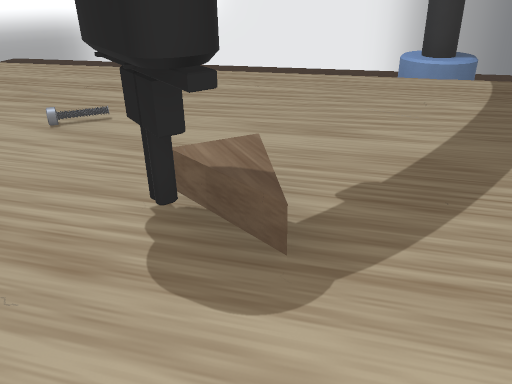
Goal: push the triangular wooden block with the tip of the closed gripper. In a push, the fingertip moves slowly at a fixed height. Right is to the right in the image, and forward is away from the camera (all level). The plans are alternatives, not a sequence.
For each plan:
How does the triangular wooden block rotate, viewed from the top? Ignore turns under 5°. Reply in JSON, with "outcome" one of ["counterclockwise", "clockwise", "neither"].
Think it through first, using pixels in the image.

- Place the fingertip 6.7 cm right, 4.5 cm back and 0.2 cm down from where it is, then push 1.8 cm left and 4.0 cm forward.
Center of mass: (235, 179)
Path: (326, 259) to (272, 207)
The line of the push goes through the center of mass.
That leaves almost no lever to turn it.
Answer: {"outcome": "neither"}

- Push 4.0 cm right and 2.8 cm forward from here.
Center of mass: (235, 179)
Path: (164, 199) to (252, 173)
Looking along the push, its line passes 1.2 cm right of the center of mass.
Pushing on the right turns it counterclockwise.
Answer: {"outcome": "counterclockwise"}

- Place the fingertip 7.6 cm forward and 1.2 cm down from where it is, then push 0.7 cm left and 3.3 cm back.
Center of mass: (235, 179)
Path: (189, 160) to (168, 183)
Looking along the push, its line passes 3.8 cm right of the center of mass.
Pushing on the right turns it counterclockwise.
Answer: {"outcome": "counterclockwise"}
